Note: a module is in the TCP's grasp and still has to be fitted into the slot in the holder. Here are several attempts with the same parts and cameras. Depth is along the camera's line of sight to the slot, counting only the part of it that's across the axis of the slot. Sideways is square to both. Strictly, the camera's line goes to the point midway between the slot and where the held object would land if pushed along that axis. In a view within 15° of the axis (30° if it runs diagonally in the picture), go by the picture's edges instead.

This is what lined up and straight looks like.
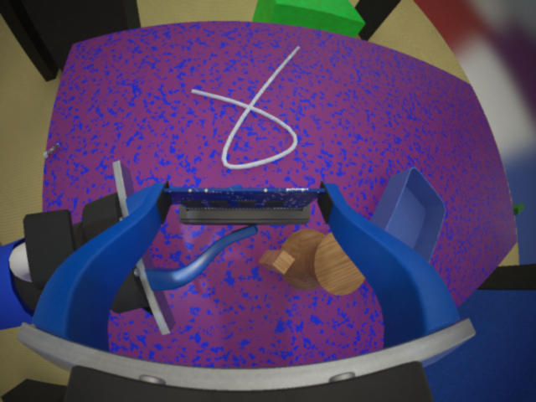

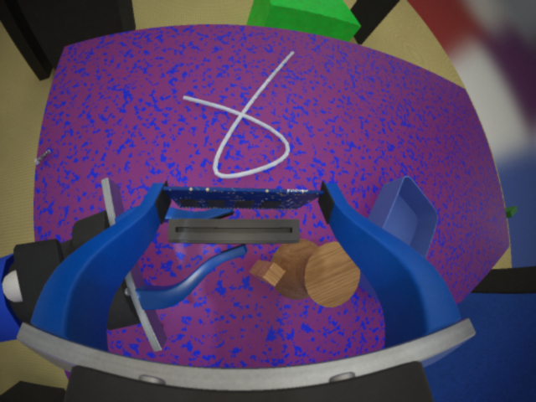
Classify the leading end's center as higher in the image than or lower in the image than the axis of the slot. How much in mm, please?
Higher, 13.1 mm
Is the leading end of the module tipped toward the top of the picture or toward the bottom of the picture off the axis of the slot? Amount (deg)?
Down, 0.1°
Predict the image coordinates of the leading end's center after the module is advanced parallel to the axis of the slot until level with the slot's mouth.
[238, 208]
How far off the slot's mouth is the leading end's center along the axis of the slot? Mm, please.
Unclear from nearly end-on: probably 0 to 8 mm. A look from the side would settle it.

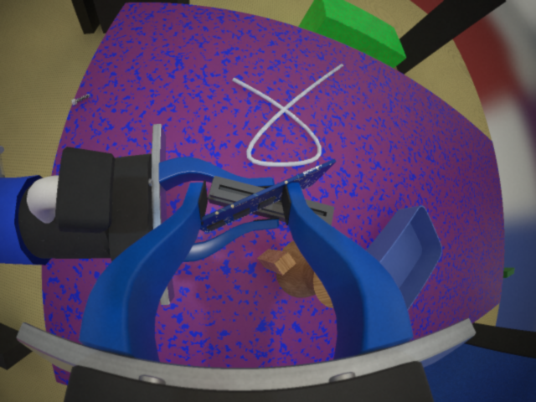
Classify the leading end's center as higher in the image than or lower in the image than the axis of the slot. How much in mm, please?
Lower, 5.4 mm
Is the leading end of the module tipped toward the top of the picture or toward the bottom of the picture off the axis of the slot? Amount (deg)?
Down, 0.7°
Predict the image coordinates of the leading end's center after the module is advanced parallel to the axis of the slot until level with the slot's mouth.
[259, 209]
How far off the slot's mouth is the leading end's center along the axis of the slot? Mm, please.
5.5 mm

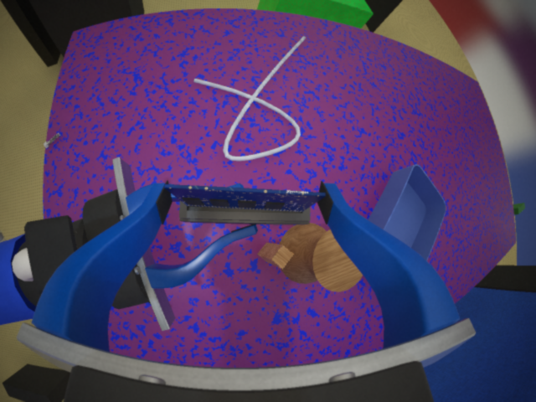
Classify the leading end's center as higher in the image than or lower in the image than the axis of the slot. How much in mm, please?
Higher, 0.8 mm
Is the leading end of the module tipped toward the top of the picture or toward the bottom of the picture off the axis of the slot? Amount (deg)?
Down, 3.7°
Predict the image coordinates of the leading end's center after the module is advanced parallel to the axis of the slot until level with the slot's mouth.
[244, 208]
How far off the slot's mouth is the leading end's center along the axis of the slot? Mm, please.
Unclear from nearly end-on: probably 0 to 7 mm. A look from the side would settle it.

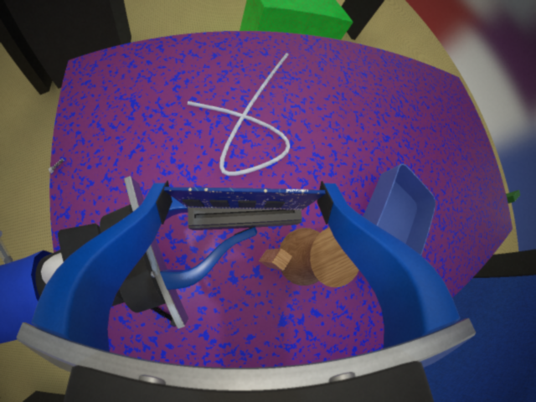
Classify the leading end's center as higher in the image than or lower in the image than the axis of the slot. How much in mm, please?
Lower, 0.4 mm
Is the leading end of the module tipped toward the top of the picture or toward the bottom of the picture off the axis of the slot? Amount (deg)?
Up, 0.7°
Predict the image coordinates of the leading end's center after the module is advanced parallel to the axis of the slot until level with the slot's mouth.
[244, 214]
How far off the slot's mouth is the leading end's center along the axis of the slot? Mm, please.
Unclear from nearly end-on: probably 13 to 30 mm. A look from the side would settle it.

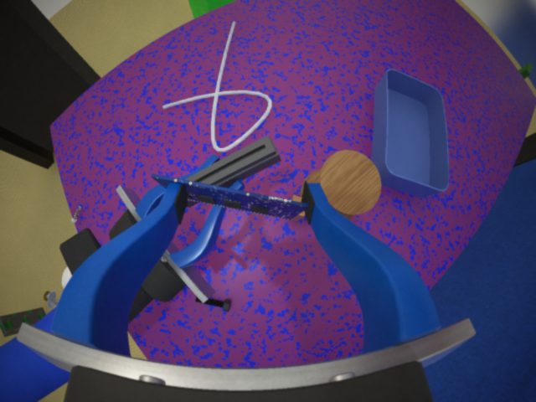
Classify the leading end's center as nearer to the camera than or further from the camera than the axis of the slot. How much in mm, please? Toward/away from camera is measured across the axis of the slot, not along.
Nearer, 26.4 mm
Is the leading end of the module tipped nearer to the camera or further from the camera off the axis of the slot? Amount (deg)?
Further, 9.6°
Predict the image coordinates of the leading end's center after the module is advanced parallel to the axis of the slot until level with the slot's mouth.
[240, 209]
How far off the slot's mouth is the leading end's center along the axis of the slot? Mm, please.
18.9 mm

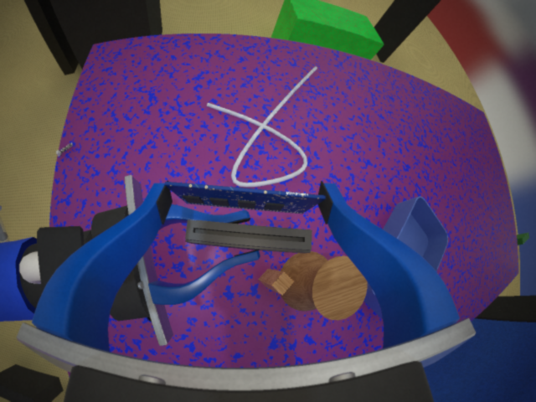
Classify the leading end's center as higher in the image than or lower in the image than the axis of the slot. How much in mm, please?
Higher, 15.2 mm
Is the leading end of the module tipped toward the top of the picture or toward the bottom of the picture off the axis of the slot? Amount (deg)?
Up, 2.4°
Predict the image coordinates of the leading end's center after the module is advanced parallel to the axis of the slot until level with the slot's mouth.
[244, 211]
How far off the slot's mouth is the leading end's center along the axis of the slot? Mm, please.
Unclear from nearly end-on: probably 0 to 15 mm. A look from the side would settle it.

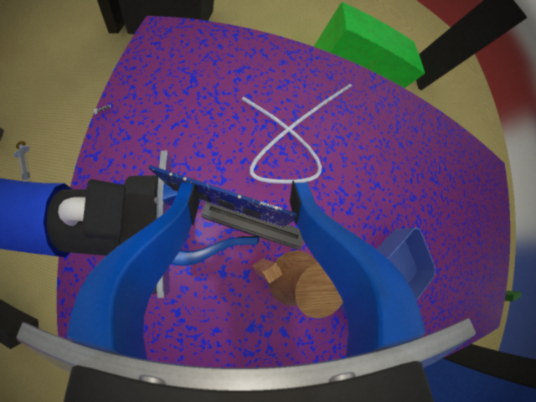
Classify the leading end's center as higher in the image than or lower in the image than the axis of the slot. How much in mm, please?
Higher, 4.2 mm
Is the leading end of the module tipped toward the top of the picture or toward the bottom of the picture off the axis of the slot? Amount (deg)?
0.0°
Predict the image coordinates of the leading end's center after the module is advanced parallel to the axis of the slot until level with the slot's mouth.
[231, 217]
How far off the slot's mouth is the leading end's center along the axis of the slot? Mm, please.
Unclear from nearly end-on: probably 26 to 45 mm. A look from the side would settle it.
